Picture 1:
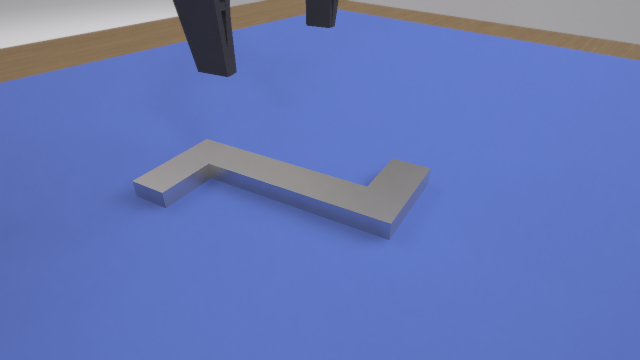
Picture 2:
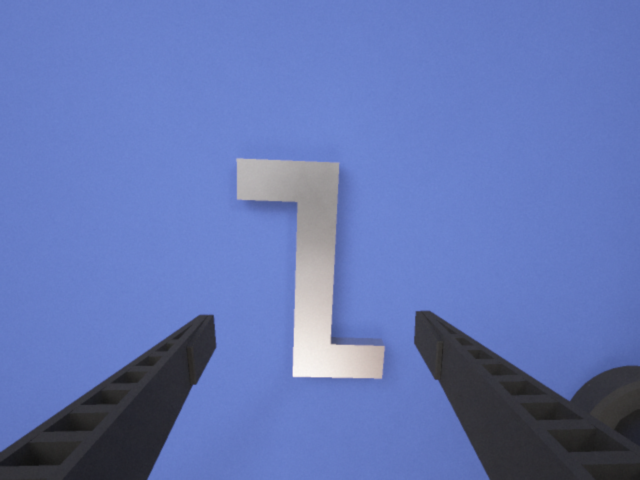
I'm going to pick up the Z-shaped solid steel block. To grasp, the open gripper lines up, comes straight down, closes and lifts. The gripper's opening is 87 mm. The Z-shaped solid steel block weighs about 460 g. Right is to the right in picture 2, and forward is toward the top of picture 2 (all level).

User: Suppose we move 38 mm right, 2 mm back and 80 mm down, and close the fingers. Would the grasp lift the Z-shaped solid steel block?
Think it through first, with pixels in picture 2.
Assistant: Open fingertips: (306, 277) and (436, 275)
Their height above the table: 7 mm
Way in: a finger hits the Z-shaped solid steel block at (303, 289).
Answer: No
